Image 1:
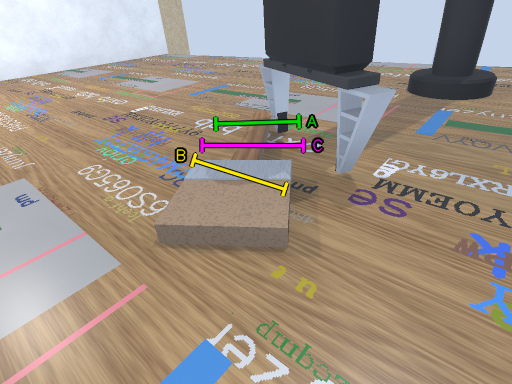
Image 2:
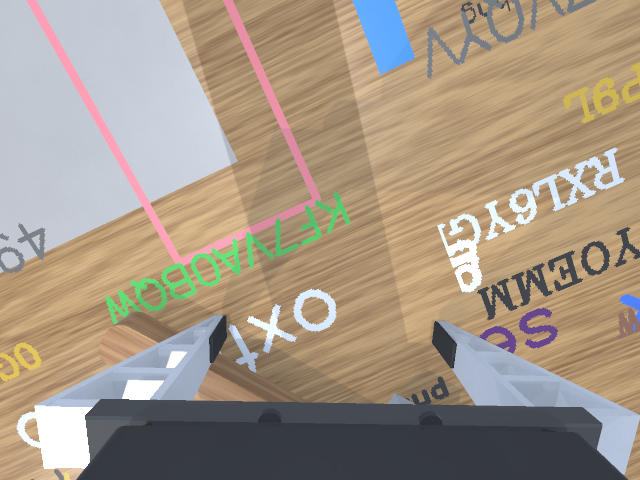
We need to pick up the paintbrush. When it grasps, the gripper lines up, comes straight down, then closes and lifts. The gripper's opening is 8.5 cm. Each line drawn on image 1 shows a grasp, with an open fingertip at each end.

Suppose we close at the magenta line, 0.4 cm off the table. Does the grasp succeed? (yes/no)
yes
